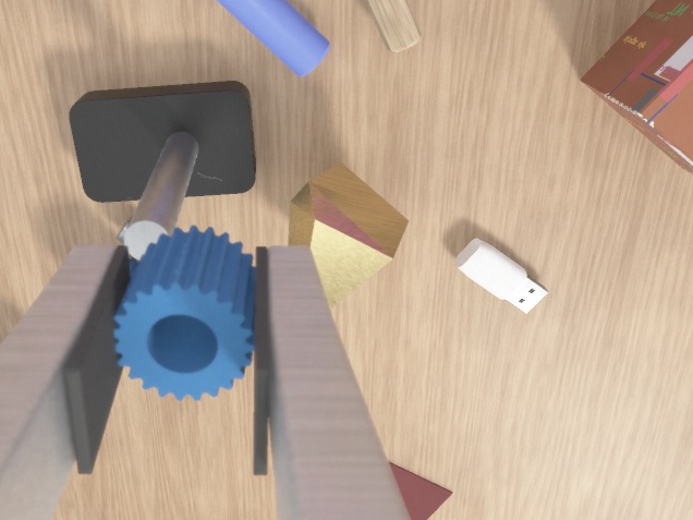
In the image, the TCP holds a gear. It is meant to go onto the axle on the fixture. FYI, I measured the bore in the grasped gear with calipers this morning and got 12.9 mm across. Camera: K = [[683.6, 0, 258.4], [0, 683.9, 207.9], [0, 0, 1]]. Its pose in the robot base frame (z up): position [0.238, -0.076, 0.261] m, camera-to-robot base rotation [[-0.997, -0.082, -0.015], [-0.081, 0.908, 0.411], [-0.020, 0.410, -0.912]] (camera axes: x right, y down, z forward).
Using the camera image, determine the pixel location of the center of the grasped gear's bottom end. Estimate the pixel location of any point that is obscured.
(198, 280)

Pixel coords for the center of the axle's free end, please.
(147, 241)

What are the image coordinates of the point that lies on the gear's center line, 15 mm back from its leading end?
(188, 321)

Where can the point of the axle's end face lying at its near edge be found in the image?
(152, 221)

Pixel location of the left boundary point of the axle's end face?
(124, 235)

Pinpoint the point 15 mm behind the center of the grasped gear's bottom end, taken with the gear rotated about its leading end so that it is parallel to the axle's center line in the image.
(190, 320)

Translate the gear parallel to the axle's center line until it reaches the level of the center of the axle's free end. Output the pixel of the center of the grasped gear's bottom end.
(208, 230)

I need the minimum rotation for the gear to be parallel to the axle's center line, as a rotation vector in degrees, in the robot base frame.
[1, -2, 0]

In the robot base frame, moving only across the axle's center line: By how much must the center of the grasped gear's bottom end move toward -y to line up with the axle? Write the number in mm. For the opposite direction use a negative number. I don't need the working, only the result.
-4.4

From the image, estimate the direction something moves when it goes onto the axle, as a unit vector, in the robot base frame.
[0.00, 0.00, -1.00]

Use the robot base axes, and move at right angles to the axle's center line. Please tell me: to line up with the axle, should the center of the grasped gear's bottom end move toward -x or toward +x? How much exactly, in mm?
14.8 mm +x

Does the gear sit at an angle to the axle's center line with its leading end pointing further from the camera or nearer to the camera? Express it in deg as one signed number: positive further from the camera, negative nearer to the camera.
-2

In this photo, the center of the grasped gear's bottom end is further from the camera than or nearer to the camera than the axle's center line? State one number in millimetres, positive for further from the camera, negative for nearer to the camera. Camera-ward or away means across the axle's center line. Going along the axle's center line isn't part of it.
-7.5

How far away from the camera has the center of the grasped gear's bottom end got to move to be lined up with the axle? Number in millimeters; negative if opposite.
+7.5

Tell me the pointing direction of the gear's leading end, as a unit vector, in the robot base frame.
[-0.03, -0.02, -1.00]

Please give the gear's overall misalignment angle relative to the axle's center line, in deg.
2
